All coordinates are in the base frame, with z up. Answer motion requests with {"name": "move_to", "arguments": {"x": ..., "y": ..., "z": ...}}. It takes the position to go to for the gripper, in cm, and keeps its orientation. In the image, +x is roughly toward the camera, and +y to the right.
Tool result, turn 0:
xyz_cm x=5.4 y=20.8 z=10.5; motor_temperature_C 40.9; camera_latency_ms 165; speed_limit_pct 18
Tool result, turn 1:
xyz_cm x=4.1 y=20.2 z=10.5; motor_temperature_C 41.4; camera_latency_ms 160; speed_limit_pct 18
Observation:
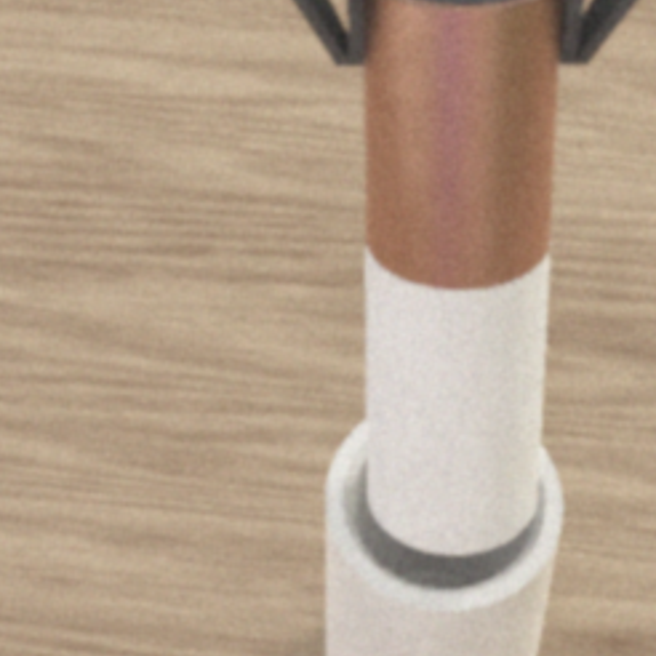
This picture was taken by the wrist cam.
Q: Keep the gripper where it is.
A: {"name": "move_to", "arguments": {"x": 4.1, "y": 20.2, "z": 10.5}}

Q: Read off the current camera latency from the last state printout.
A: 160 ms

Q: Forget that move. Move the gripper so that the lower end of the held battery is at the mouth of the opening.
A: {"name": "move_to", "arguments": {"x": 4.0, "y": 20.1, "z": 10.2}}
